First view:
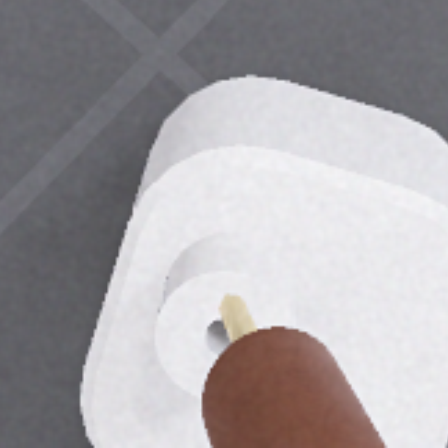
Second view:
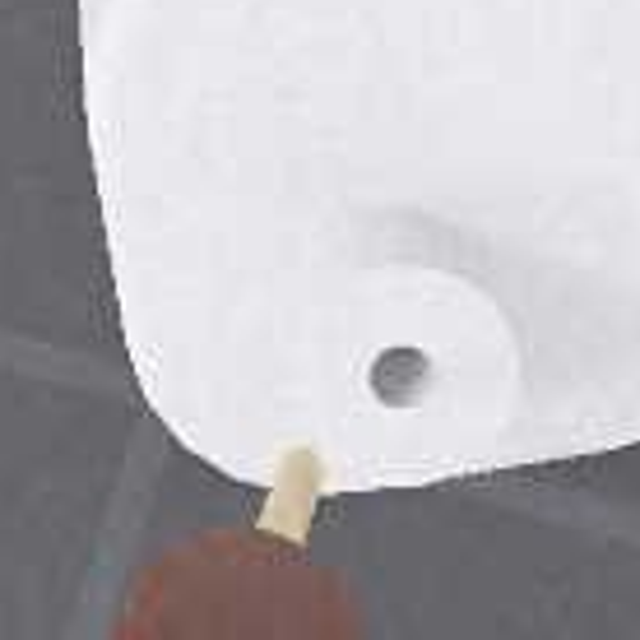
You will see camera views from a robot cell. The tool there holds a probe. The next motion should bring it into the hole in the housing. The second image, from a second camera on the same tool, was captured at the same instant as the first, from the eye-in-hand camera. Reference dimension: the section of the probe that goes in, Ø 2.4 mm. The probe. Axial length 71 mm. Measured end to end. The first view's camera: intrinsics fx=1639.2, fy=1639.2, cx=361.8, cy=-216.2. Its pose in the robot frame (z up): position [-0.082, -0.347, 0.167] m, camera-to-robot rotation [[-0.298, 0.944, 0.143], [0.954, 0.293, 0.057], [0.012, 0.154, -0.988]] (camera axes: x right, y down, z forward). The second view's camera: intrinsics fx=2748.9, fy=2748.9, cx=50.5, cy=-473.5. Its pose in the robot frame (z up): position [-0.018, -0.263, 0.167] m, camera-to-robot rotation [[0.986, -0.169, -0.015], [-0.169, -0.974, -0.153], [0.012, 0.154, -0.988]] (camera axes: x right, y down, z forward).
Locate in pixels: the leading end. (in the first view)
(226, 295)
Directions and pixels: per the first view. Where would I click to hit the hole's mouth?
(224, 337)
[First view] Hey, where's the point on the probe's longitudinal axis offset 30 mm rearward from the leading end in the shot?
(285, 425)
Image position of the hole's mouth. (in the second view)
(402, 377)
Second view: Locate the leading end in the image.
(309, 446)
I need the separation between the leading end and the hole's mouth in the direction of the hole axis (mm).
3.5 mm
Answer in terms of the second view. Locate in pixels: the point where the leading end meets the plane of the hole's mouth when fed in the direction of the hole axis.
(303, 415)
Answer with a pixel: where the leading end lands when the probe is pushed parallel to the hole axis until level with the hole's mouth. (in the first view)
(229, 277)
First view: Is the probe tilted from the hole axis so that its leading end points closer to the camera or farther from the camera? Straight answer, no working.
farther
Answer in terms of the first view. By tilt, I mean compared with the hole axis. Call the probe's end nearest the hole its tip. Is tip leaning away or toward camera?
away
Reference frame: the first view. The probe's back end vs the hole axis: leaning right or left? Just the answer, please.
right
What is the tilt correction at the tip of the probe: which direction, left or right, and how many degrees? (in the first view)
Right, 11°
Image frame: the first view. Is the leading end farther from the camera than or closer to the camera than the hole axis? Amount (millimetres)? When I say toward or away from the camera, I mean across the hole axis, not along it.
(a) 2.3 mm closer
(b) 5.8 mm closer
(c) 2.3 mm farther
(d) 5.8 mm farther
b
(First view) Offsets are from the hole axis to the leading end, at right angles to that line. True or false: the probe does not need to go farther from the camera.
False
